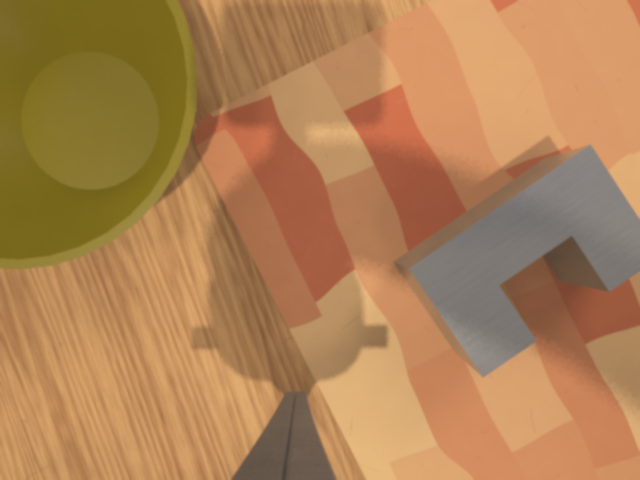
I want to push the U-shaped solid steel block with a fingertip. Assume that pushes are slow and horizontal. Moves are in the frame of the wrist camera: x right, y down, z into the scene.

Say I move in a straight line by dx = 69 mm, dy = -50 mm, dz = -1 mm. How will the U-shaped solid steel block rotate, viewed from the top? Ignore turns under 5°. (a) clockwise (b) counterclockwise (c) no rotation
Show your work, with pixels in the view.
The push goes from (296, 408) to (453, 295).
In the view, it goes mostly right.
The center of mass is at (511, 252).
The push's line passes through the center of mass.
Pushing right, through the center of mass, slides it with almost no turn.
Answer: c

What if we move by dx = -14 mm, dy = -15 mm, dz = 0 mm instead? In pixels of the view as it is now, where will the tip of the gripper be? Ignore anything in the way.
(263, 375)

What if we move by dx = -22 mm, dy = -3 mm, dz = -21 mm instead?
(234, 424)

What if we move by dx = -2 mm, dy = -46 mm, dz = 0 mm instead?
(292, 303)

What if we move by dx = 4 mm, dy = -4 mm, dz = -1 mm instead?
(304, 401)
